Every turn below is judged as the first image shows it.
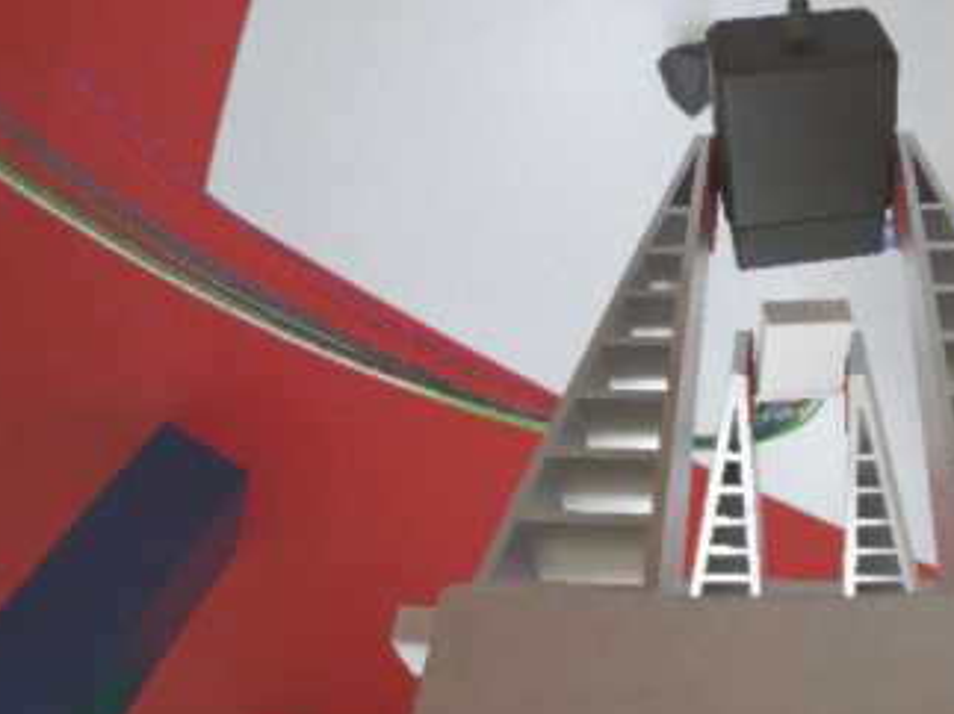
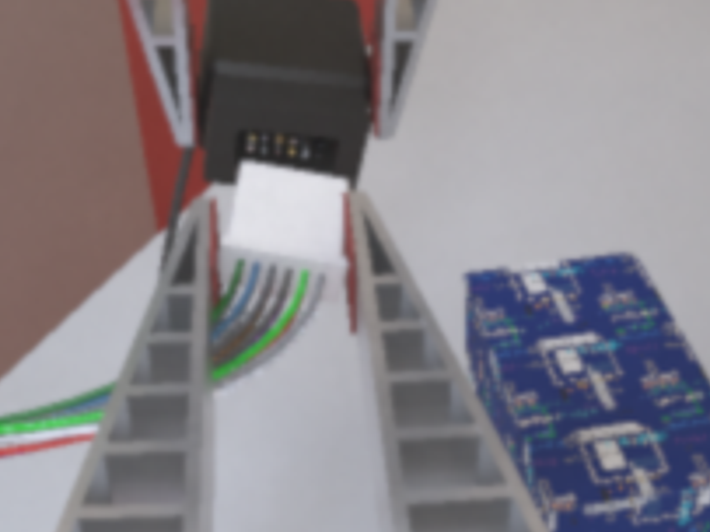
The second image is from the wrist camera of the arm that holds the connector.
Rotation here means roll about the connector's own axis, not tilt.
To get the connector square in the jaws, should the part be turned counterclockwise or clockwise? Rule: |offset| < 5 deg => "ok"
Clockwise
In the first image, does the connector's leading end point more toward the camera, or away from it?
Toward
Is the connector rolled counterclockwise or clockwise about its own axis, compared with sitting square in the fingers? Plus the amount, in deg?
11 deg counterclockwise
